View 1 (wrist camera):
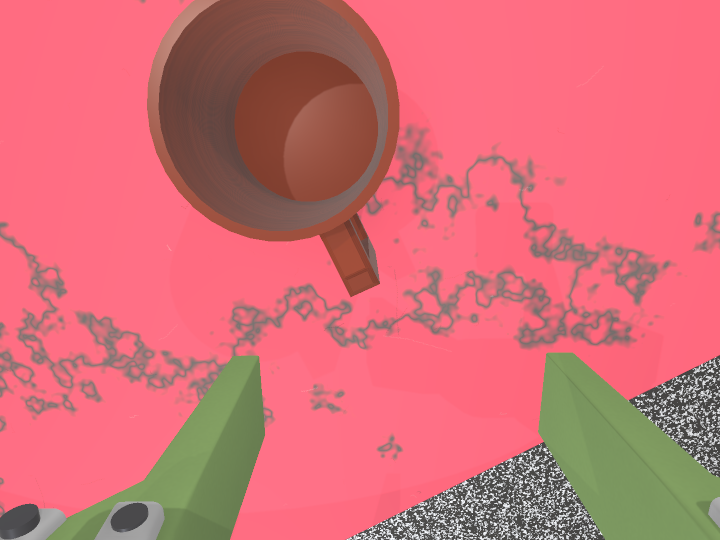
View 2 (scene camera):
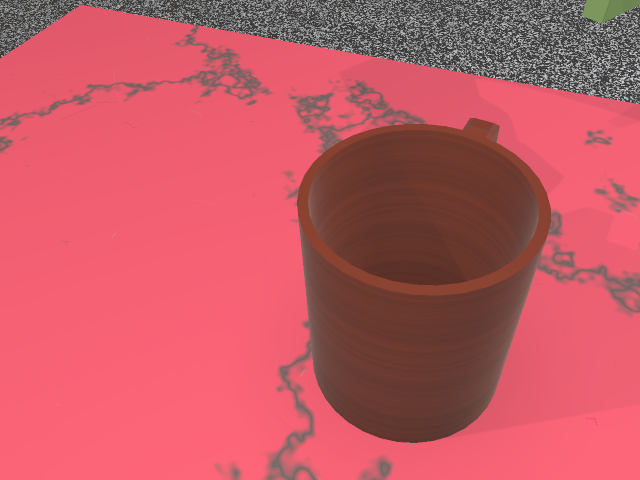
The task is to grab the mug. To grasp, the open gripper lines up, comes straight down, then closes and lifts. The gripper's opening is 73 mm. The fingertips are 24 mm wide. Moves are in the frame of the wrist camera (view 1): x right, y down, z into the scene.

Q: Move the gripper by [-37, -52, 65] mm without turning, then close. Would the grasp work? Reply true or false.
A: true
